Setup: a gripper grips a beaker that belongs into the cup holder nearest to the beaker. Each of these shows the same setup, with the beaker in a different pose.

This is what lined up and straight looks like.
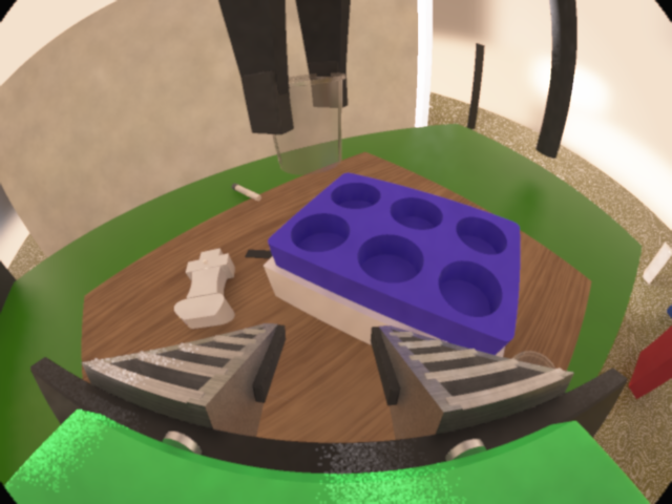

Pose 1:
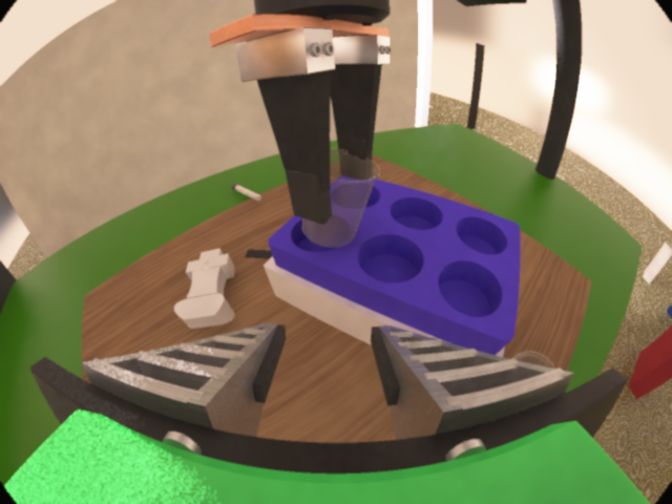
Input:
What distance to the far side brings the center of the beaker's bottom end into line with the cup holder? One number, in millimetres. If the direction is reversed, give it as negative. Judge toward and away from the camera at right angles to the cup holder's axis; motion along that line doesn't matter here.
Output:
6.3
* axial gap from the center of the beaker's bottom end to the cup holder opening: 6.1 mm

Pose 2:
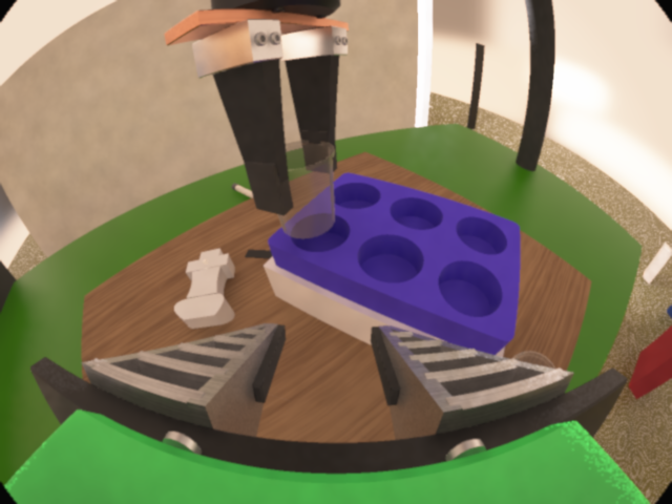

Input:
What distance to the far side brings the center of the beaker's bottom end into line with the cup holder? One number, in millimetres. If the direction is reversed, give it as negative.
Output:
1.5
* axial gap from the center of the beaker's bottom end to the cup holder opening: 11.6 mm

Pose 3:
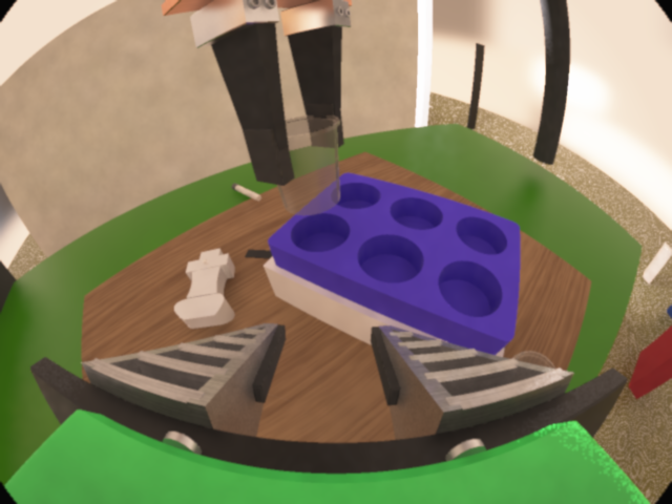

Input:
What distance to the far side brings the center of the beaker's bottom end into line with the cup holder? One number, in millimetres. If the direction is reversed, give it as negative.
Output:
1.1
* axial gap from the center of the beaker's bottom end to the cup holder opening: 27.6 mm
